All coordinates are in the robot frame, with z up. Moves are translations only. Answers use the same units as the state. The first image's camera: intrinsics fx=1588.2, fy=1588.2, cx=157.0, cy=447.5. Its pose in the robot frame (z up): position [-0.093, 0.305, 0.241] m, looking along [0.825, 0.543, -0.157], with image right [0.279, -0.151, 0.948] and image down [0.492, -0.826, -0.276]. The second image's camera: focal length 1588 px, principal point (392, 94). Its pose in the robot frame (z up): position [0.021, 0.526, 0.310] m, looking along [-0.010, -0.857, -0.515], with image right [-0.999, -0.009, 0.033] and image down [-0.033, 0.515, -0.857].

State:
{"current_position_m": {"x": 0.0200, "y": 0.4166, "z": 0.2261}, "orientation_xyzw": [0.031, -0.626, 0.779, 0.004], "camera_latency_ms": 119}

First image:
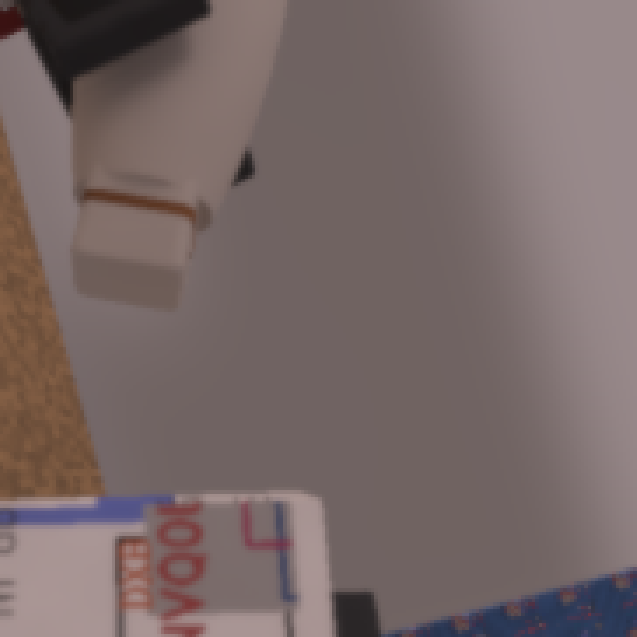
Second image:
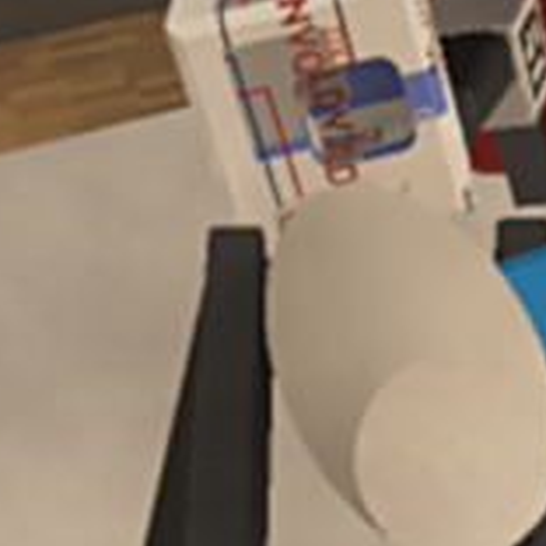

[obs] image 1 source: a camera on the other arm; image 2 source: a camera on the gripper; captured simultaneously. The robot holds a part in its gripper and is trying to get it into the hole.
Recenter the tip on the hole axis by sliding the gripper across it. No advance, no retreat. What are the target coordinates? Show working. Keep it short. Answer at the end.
Now at {"x": 0.0200, "y": 0.4166, "z": 0.2261}
Move by {"x": -0.0015, "y": -0.0001, "z": 0.0006}
x: 0.0200 - 0.0015 = 0.0185
y: 0.4166 - 0.0001 = 0.4165
z: 0.2261 + 0.0006 = 0.2267
=> {"x": 0.0185, "y": 0.4165, "z": 0.2267}
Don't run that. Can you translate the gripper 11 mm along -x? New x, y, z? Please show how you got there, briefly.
Now at {"x": 0.0200, "y": 0.4166, "z": 0.2261}
Move by {"x": -0.0110, "y": 0.0000, "z": 0.0000}
x: 0.0200 - 0.0110 = 0.0090
y: 0.4166 + 0.0000 = 0.4166
z: 0.2261 + 0.0000 = 0.2261
=> {"x": 0.0090, "y": 0.4166, "z": 0.2261}
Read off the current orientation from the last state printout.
[0.031, -0.626, 0.779, 0.004]
